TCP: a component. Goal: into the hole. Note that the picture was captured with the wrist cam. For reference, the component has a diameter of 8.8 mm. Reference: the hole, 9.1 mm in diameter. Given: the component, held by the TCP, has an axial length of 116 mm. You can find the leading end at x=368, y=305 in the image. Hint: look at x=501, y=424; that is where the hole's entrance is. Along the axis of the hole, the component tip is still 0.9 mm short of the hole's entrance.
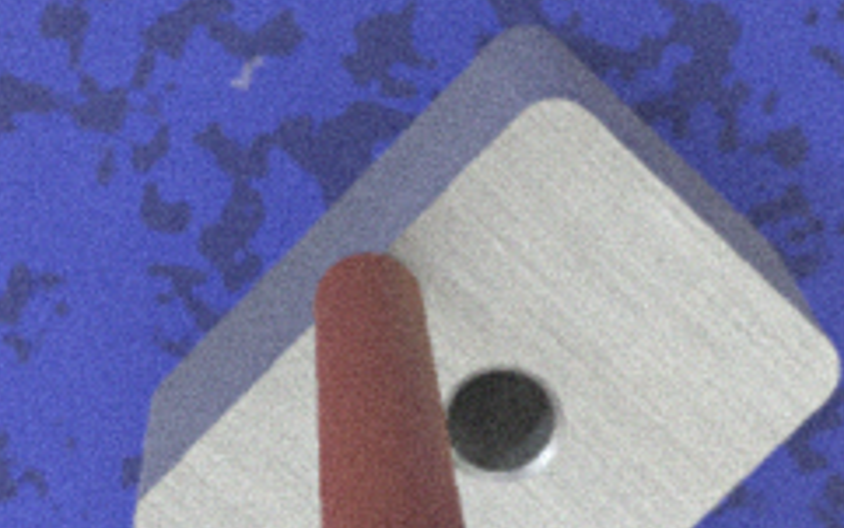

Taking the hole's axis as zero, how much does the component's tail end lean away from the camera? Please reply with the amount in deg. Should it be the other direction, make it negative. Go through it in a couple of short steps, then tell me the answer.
Leading end at x=368, y=305
30 mm back along its center line: x=380, y=416
If it were straight, that would be at x=381, y=440
The difference has a component of 24.2 px towards the camera
At about 13.48 px/mm, that's 24.2 / 13.48 = 1.8 mm
Its tail end leans asin(1.8 / 30) = 3° that way, so its leading end points away from the camera
=> -3

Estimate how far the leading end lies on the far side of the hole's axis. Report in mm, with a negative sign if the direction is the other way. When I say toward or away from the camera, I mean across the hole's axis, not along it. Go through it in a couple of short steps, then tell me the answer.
Leading end at x=368, y=305, hole at x=501, y=424
Gap along the axis ≈ 0.9 mm
Pushed straight in, it lands at x=368, y=302
Its miss has a component of 142.0 px towards the camera
Scale that way ≈ 11.58 px/mm
Offset = 142.0 / 11.58 = 12.3 mm
=> -12.3

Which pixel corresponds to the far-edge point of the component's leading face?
x=377, y=357

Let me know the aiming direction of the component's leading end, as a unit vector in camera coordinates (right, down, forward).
[-0.07, -0.31, 0.95]

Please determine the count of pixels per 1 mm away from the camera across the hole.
11.3

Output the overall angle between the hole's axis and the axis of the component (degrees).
3
